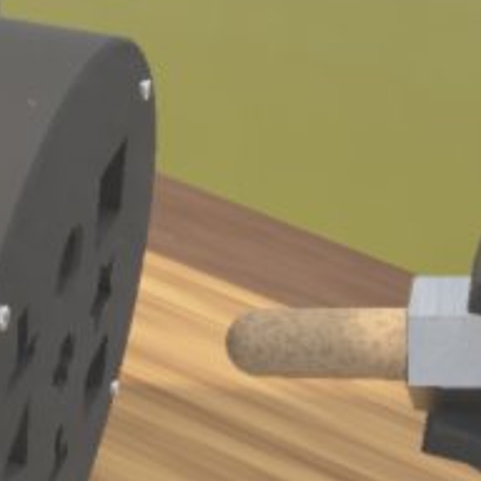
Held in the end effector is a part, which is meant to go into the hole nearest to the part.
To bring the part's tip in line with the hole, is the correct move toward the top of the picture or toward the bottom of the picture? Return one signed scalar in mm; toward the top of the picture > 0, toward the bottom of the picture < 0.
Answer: +9.1

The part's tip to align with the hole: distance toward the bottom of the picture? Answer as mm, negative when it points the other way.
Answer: -9.1

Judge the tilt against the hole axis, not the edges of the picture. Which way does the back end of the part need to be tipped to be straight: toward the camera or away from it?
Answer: The back end needs to be tipped away from the camera.

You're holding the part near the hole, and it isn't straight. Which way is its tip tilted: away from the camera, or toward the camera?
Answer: away

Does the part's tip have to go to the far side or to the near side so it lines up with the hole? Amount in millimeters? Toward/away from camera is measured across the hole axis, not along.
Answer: Unclear from this view: probably between 6.0 mm to the near side and 5.0 mm to the far side. A closer look or another angle would help.

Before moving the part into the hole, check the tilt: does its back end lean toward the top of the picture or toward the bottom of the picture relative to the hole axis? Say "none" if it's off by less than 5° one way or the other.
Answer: up

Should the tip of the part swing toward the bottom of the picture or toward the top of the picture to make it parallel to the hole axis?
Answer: up
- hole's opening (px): [70, 264]
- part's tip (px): [227, 342]
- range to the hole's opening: 28.0 cm
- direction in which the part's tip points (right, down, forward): [-0.88, -0.01, 0.47]
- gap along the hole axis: 38.6 mm
